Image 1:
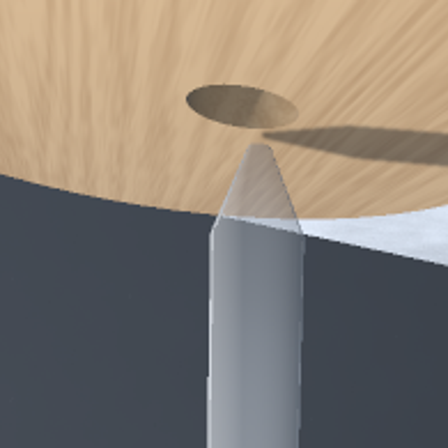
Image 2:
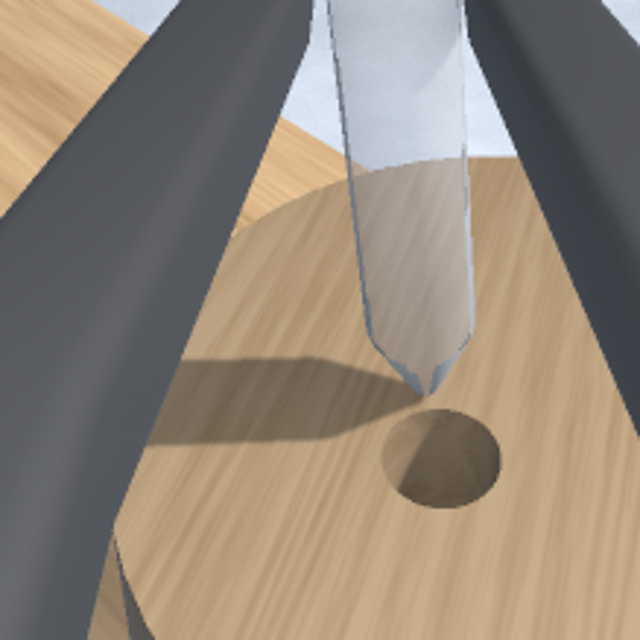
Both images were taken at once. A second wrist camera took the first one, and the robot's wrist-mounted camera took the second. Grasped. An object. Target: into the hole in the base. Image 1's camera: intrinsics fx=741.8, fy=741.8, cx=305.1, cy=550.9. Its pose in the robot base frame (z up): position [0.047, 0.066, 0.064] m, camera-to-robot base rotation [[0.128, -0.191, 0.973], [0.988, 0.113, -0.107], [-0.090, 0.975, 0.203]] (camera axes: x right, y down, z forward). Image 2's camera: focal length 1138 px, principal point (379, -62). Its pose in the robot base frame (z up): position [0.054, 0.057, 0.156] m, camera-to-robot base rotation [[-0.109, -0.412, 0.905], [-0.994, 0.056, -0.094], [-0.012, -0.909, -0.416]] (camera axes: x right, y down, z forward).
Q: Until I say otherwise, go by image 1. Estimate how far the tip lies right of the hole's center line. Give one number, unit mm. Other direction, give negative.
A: +3.1
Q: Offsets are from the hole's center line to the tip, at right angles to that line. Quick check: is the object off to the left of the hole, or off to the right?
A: It's off to the right.
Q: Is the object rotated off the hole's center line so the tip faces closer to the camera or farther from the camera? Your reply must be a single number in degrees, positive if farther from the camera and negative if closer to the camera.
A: +7
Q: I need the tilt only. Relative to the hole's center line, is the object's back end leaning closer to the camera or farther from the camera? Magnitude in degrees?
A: closer, 7°
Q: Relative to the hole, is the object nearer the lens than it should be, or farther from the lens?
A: Farther
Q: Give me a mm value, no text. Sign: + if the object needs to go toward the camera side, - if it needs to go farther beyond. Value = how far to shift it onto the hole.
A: 11.0
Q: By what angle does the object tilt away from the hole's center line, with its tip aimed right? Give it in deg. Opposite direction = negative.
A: -3
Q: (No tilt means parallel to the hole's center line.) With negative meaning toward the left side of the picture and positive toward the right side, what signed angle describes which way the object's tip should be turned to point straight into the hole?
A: +3°
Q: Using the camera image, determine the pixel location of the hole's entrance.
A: (242, 108)
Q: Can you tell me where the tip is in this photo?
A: (259, 148)
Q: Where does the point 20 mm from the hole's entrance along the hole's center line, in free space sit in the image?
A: (233, 247)
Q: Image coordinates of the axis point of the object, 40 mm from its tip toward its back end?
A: (254, 390)
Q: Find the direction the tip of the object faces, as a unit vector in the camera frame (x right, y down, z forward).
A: [0.03, -1.00, -0.09]
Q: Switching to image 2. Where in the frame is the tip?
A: (425, 384)
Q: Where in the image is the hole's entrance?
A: (441, 456)
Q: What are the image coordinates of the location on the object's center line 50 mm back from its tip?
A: (404, 128)
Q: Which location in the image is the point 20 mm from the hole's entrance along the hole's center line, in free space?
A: (442, 349)
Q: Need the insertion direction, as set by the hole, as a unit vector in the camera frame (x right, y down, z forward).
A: [0.01, 0.91, 0.42]
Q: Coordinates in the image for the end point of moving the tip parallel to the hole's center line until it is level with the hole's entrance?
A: (425, 394)
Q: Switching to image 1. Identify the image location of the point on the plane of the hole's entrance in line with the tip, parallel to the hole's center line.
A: (260, 135)
